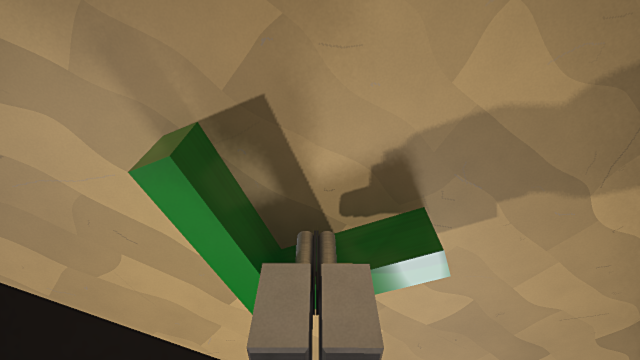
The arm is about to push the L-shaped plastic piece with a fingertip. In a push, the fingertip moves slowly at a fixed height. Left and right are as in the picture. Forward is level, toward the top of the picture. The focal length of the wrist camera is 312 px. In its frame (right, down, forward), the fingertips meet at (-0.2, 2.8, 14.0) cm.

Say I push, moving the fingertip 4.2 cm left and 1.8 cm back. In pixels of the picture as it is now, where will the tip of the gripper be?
(228, 269)

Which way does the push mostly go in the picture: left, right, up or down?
left

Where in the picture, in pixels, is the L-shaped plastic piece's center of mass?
(290, 245)

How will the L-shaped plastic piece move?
It slides along with almost no turn.
